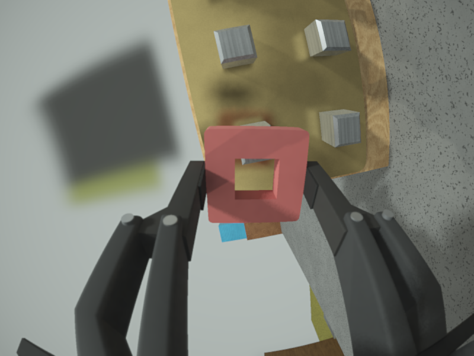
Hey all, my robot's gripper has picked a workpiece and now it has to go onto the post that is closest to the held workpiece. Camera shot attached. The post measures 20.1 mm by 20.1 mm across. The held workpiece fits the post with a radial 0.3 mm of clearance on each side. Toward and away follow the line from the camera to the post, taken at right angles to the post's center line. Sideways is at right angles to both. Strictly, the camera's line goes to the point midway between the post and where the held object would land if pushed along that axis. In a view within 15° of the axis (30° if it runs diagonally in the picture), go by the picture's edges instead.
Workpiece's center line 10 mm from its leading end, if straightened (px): [256, 179]
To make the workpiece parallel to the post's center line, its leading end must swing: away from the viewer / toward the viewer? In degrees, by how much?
1° toward
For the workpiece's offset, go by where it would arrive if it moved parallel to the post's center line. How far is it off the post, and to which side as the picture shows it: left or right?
6 mm to the left
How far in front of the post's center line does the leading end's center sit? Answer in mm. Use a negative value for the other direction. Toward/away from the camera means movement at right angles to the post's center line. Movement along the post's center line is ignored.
-9
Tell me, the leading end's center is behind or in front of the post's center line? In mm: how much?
9 mm behind
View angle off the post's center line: 15°
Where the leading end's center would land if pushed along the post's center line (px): [252, 164]
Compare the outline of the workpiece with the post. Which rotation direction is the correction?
Counterclockwise
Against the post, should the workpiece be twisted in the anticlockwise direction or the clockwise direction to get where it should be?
anticlockwise
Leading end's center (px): [254, 171]
